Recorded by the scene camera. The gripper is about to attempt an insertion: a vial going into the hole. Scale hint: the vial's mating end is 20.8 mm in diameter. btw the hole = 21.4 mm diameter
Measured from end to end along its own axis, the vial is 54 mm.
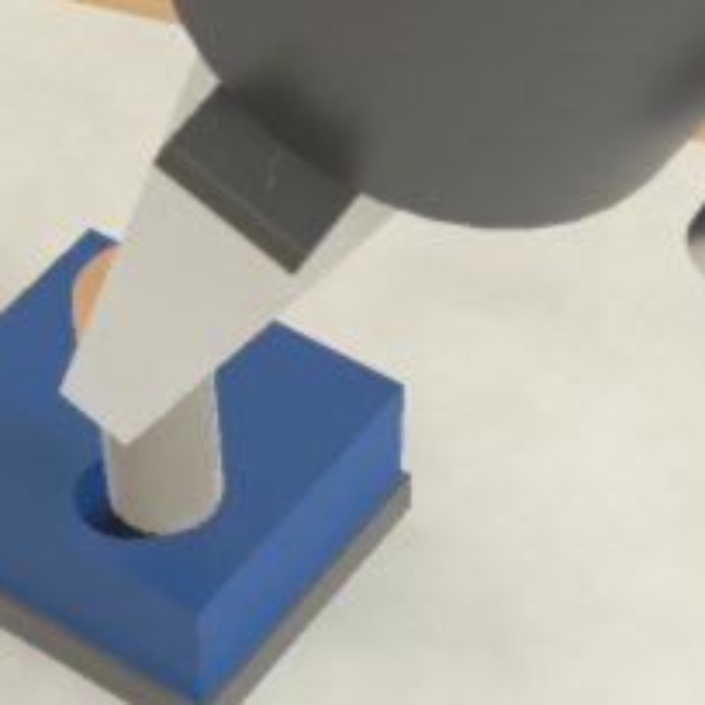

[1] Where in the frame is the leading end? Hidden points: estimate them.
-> (166, 490)
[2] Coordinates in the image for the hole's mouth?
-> (130, 495)
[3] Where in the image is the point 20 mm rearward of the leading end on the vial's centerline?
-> (158, 421)
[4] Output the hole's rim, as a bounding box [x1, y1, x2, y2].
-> [73, 452, 187, 539]
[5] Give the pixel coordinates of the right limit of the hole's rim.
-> (187, 492)
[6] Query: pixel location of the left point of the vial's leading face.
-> (114, 494)
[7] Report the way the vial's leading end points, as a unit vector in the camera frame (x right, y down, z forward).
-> [0.10, 0.69, 0.71]
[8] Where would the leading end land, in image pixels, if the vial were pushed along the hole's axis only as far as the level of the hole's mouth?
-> (168, 540)
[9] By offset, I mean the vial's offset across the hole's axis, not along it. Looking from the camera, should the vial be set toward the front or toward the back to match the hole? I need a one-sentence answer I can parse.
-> It should be set toward the back.
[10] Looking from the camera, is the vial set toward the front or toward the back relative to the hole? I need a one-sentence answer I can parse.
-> It is set toward the front.
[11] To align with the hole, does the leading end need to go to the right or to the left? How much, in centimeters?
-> left, 0.7 cm
